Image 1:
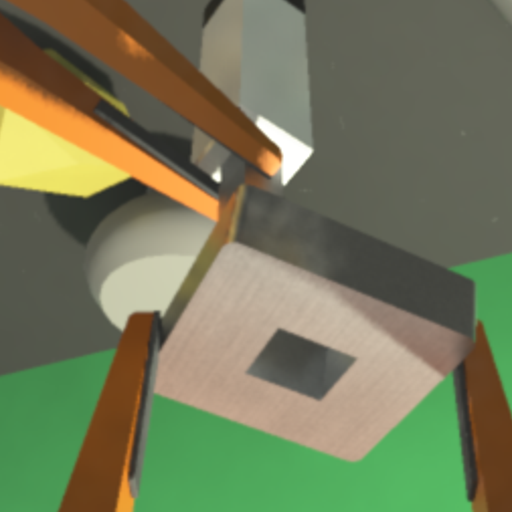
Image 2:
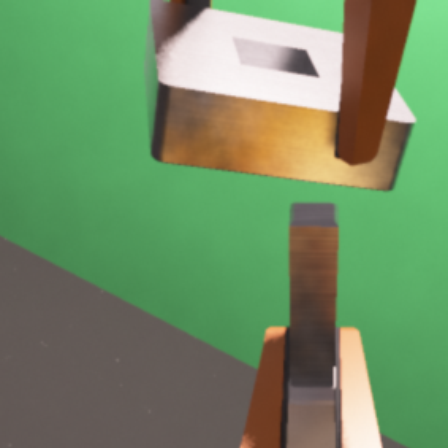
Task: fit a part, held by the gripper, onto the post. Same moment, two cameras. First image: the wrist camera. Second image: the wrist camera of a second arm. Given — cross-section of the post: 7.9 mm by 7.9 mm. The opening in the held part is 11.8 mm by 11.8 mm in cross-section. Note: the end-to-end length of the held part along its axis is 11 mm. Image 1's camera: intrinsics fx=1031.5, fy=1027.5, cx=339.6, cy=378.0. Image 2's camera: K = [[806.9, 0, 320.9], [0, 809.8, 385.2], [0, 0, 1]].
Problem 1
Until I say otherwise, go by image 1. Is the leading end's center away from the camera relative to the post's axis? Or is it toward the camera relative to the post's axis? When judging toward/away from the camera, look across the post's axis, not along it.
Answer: Toward
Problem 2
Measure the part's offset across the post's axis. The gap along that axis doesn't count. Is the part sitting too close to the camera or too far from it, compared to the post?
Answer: Too close
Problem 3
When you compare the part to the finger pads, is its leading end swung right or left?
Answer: Right
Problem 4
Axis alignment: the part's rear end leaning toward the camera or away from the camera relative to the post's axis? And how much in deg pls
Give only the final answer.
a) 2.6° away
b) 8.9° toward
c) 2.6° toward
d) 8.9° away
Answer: d
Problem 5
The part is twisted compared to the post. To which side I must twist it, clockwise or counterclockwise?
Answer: Clockwise
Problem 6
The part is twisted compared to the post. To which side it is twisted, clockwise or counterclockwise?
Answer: Counterclockwise
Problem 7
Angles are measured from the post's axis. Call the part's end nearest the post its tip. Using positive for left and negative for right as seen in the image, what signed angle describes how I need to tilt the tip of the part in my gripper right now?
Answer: 8.2°
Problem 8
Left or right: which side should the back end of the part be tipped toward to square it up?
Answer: Right
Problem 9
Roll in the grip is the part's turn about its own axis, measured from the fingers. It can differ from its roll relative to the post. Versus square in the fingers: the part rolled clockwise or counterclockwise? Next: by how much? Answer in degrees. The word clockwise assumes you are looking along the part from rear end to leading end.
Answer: Clockwise, 24.4°
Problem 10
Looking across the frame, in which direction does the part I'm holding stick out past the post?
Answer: To the right.
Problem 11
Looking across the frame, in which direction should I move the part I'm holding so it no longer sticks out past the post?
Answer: To the left.
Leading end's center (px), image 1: x=309, y=307
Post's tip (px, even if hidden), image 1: x=249, y=276
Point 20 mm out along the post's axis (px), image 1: x=248, y=365
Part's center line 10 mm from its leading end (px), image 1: x=300, y=362
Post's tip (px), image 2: x=314, y=211
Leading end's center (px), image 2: x=262, y=125
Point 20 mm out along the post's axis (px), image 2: x=315, y=84
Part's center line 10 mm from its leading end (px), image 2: x=274, y=61
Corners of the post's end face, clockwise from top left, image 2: x=294, y=202, x=334, y=202, x=334, y=221, x=293, y=220
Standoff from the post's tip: 1.2 cm
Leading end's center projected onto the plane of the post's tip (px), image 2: x=264, y=197
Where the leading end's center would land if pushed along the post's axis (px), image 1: x=306, y=256
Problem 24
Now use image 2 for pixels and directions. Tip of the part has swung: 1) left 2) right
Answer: 1
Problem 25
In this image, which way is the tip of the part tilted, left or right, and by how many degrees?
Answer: Left, 12.0 degrees
